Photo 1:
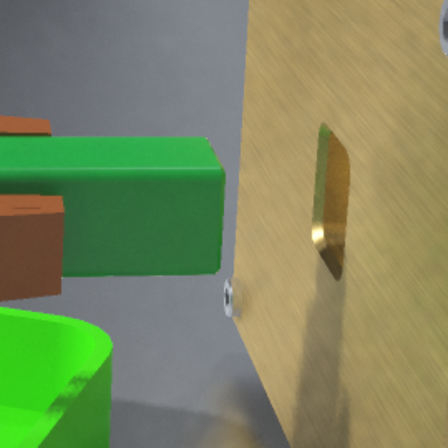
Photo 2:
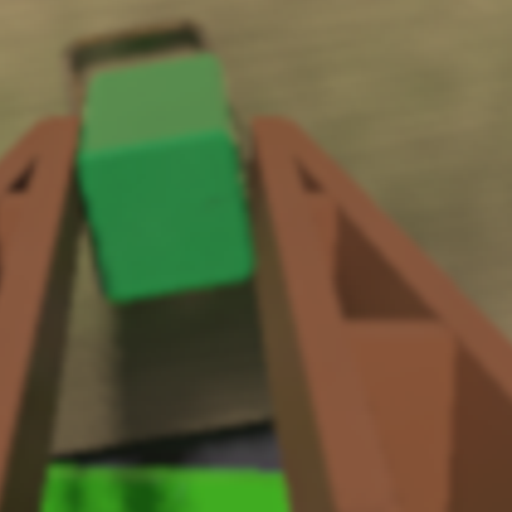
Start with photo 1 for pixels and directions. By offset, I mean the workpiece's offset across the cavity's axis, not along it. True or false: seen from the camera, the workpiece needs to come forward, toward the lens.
False
